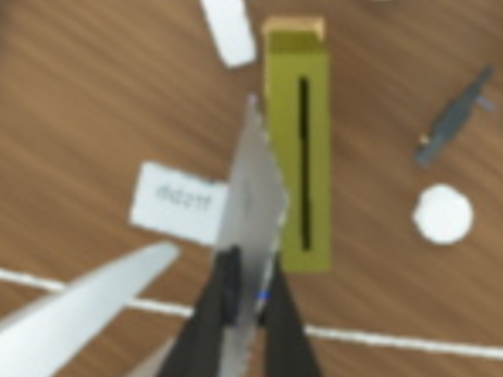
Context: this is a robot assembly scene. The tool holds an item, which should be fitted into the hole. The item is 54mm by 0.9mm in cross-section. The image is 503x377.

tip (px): [231, 178]
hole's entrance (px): [305, 166]
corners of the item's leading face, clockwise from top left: [248, 98], [251, 99], [214, 254], [211, 254]
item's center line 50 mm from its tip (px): [242, 248]
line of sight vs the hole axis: 17 deg
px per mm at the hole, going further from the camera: 3.1
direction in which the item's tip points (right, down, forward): [-0.11, -0.25, 0.96]

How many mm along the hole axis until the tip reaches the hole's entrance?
Hard to tell from this far: probably 0 to 24 mm. A closer look would help.
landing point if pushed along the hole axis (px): [231, 175]
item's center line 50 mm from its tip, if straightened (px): [221, 242]

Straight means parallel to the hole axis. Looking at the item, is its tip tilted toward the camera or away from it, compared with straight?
toward

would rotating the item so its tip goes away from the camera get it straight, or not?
yes

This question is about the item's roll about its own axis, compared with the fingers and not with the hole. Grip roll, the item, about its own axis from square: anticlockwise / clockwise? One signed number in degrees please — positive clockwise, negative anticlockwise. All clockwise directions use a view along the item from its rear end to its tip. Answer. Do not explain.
14

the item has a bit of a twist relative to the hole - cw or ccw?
cw

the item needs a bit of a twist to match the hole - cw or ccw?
ccw

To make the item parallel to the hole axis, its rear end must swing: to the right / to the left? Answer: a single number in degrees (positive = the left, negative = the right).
6

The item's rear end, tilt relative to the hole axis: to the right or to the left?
right

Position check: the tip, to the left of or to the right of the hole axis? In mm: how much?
left, 23 mm

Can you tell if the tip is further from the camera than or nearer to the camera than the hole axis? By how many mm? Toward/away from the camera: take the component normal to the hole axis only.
further, 3 mm
